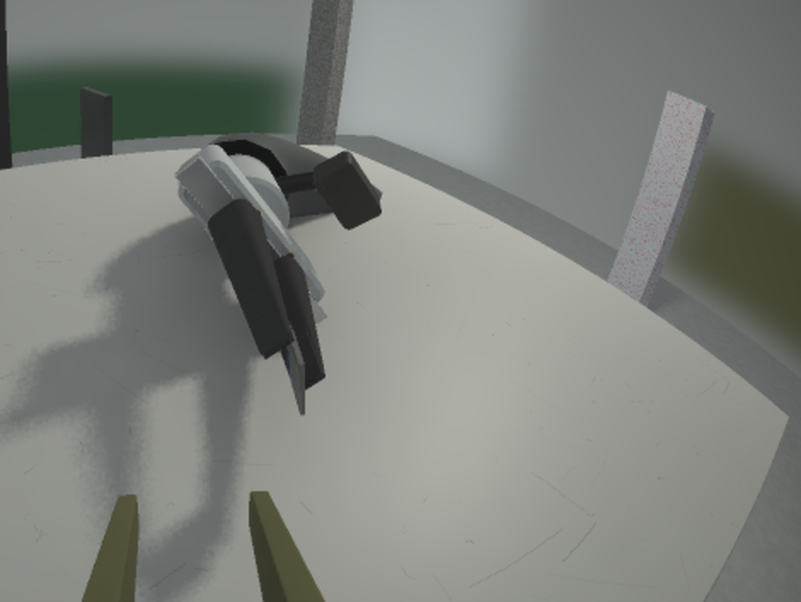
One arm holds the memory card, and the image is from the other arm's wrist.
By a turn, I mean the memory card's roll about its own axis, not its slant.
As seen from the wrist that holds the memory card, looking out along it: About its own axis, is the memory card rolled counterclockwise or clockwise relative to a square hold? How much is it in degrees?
31.6° counterclockwise
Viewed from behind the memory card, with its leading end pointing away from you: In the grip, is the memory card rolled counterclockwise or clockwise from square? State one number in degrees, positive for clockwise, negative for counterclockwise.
-31.6
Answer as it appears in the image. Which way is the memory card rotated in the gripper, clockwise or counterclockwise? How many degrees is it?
31.6° clockwise
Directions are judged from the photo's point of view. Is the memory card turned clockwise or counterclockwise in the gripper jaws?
Clockwise
